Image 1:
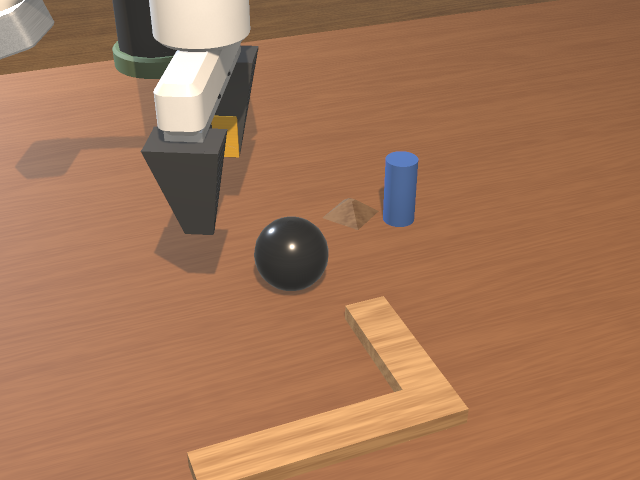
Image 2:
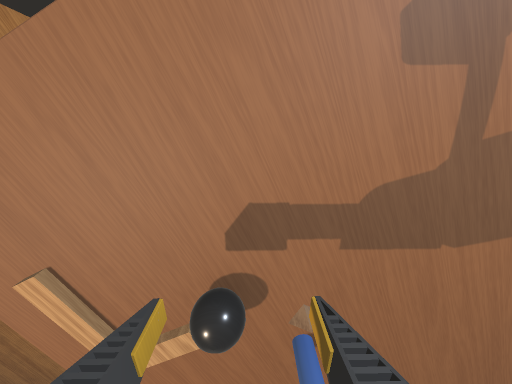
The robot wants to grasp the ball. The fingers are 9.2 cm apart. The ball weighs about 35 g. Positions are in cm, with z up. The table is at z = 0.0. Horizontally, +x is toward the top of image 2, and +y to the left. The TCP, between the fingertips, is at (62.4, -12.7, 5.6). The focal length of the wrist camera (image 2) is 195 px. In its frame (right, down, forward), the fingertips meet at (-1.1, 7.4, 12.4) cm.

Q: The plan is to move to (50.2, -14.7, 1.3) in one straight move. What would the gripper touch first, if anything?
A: The ball

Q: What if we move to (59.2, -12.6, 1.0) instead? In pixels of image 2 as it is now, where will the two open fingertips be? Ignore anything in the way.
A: (191, 289) and (291, 287)
